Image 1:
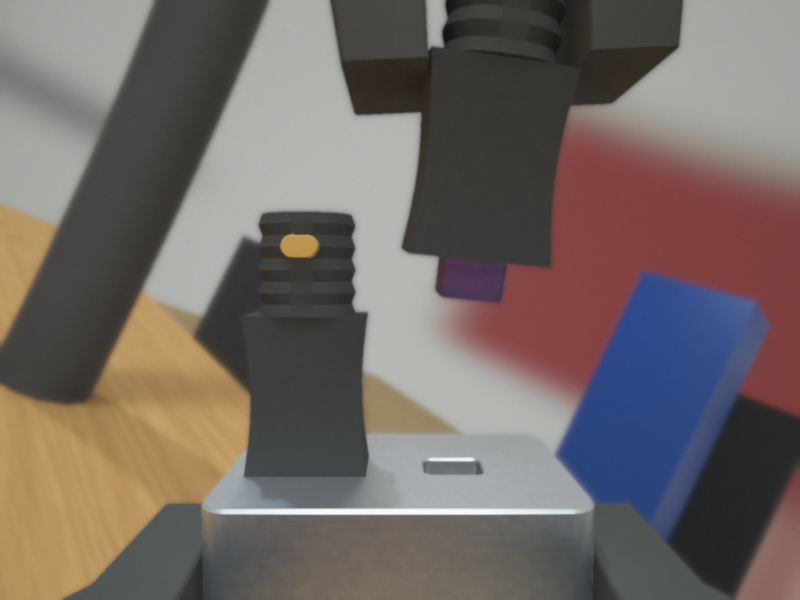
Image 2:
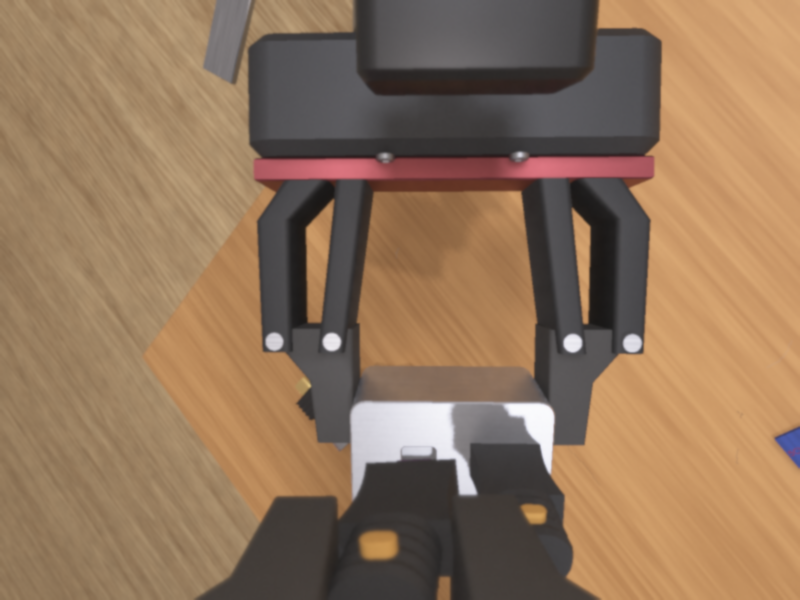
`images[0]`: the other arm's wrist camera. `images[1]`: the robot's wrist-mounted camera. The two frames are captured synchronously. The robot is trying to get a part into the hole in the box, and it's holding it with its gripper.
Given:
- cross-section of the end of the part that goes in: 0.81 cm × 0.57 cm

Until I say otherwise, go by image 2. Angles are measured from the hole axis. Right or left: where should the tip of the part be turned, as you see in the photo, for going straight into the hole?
left

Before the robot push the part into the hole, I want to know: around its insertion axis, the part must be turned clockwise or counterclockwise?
Clockwise

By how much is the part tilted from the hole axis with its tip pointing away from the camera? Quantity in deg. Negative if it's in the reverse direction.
6

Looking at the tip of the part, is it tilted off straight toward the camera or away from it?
Away

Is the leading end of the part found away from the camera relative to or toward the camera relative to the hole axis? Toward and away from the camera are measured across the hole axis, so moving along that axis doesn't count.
Toward

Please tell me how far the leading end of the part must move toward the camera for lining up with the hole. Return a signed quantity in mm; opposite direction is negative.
-11.2

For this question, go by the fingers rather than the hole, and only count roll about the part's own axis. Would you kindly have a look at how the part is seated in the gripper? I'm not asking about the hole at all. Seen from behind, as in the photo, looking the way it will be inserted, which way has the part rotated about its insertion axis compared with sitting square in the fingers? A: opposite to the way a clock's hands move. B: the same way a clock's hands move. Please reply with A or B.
A

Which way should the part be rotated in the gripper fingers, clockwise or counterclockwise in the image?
Clockwise
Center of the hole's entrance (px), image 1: (452, 466)
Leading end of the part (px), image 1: (467, 297)
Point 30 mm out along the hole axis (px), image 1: (453, 271)
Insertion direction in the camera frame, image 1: [0.00, 1.00, 0.06]
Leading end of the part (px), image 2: (415, 471)
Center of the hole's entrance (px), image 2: (418, 458)
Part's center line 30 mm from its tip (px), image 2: (393, 554)
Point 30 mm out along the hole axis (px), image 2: (418, 530)
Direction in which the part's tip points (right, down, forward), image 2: [0.14, -0.10, 0.99]
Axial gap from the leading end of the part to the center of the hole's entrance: 26.7 mm
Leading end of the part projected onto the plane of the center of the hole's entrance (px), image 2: (416, 418)
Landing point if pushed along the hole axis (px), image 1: (465, 496)

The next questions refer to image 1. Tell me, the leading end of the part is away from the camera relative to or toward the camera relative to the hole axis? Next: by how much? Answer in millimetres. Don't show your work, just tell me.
Toward, 11.1 mm

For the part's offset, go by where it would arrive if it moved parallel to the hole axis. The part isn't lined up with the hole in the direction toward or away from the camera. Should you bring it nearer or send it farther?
Farther
